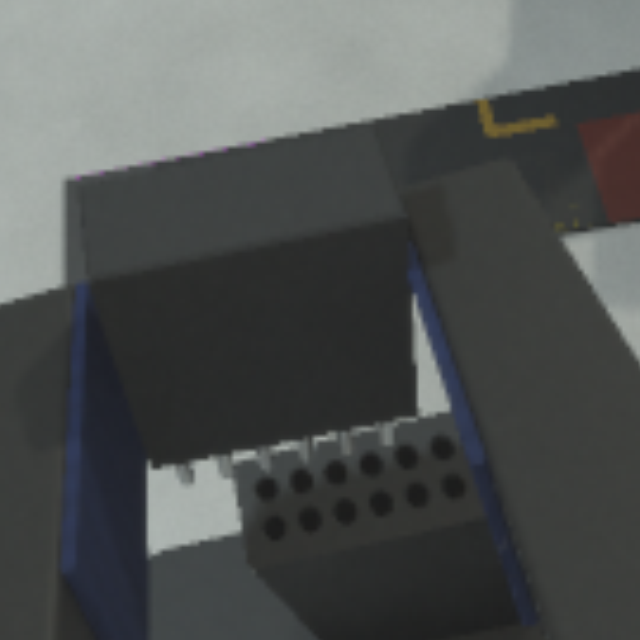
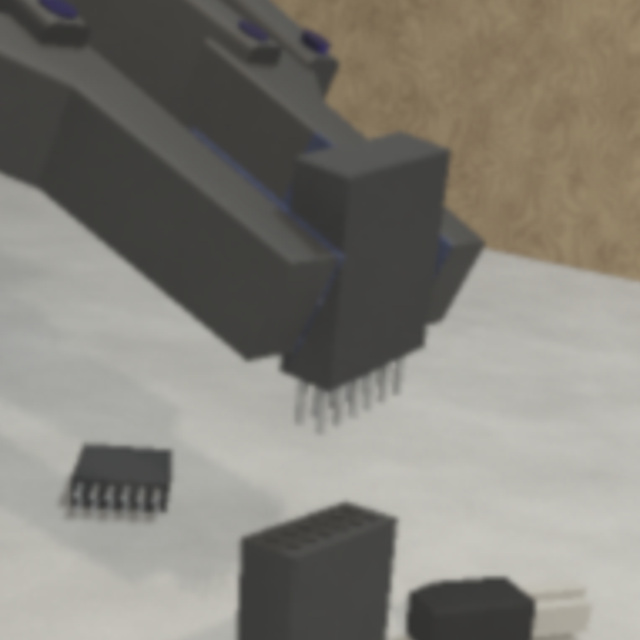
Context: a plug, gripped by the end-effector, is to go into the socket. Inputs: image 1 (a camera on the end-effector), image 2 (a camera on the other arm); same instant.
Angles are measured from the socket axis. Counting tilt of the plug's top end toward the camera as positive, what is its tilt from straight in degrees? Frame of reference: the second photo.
11°
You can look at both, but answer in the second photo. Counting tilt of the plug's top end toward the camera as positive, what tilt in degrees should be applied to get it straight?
-11°
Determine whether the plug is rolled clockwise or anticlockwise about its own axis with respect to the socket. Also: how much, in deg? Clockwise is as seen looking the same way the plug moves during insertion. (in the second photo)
2° anticlockwise
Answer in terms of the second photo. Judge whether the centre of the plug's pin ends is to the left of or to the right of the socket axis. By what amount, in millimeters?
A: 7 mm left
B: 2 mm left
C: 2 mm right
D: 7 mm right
C
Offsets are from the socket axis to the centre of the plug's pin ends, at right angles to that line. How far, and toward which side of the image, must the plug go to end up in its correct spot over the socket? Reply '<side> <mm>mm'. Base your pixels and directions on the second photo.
left 2mm
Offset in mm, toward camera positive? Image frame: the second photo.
-3 mm
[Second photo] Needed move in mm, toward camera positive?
3 mm
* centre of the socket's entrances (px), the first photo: x=357, y=487
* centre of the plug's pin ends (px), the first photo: x=282, y=438
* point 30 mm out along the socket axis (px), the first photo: x=293, y=377
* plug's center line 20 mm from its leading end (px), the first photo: x=258, y=313
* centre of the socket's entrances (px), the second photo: x=322, y=527
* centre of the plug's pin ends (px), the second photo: x=349, y=407
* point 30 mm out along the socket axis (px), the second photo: x=338, y=311
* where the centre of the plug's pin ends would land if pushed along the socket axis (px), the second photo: x=340, y=522
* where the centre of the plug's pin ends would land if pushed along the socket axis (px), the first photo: x=319, y=493
